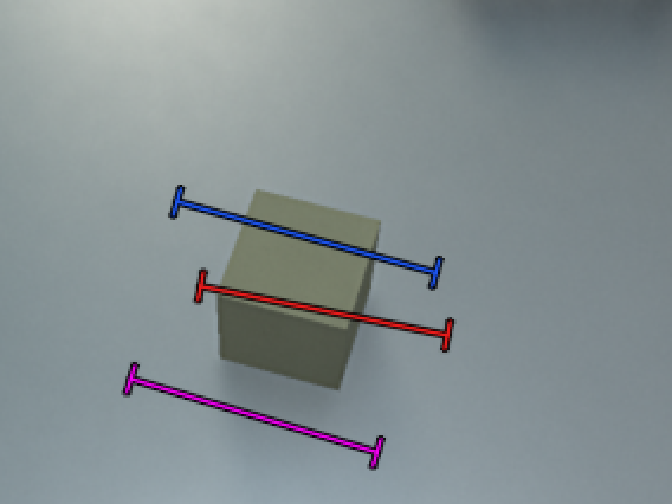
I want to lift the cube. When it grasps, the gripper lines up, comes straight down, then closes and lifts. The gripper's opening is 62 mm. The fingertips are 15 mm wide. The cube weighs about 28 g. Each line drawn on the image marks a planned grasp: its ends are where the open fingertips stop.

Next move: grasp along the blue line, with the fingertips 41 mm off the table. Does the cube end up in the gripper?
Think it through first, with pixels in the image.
Open fingertips: (177, 201) and (435, 272)
Way in: clear.
Between the pads: nothing. They close 9 mm short of it.
Answer: No.
